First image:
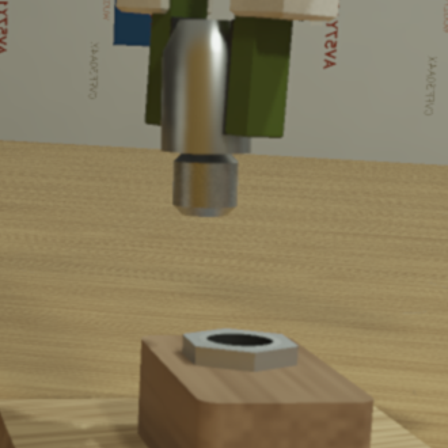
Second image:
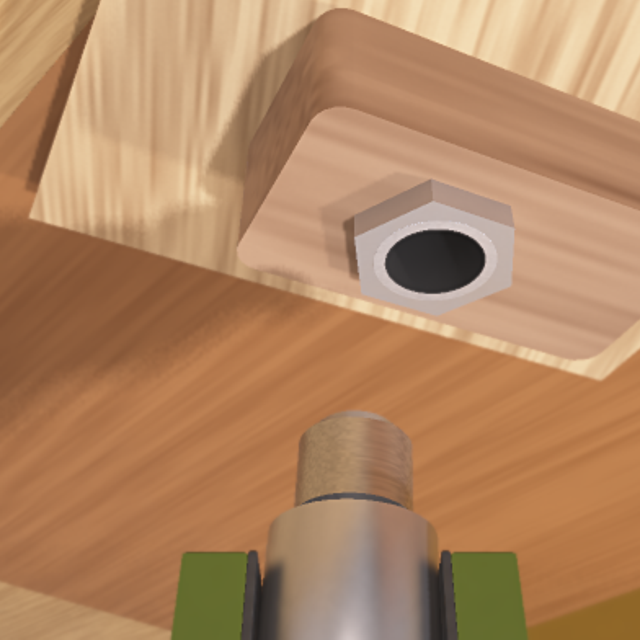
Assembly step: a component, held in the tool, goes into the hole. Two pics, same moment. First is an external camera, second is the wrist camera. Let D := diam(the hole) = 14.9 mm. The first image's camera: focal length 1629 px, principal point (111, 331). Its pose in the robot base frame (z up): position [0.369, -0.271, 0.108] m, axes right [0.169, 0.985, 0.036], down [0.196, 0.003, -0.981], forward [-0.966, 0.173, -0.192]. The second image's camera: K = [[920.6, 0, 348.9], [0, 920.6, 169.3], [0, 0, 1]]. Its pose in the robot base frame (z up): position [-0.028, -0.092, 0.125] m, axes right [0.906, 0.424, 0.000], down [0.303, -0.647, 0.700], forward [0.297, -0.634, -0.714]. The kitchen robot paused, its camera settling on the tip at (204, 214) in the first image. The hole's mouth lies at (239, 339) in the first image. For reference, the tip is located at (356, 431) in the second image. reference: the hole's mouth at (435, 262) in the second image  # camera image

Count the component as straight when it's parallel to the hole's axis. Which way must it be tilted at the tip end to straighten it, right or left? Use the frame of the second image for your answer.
left
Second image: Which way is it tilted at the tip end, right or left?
right
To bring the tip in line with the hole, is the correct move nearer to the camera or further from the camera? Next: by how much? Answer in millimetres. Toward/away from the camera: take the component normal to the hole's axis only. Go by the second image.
nearer, 1 mm
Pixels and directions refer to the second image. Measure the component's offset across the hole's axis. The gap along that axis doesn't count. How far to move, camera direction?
1 mm toward the camera.
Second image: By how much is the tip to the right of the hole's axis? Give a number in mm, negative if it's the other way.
-12
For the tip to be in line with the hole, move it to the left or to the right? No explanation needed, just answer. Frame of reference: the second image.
right
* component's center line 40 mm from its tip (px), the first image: (209, 31)
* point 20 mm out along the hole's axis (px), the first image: (244, 249)
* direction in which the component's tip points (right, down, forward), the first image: [-0.02, 0.99, 0.17]
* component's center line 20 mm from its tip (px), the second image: (351, 590)
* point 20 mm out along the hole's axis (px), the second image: (445, 379)
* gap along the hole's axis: 26 mm
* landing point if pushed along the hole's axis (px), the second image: (355, 272)
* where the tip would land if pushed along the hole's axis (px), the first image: (198, 331)
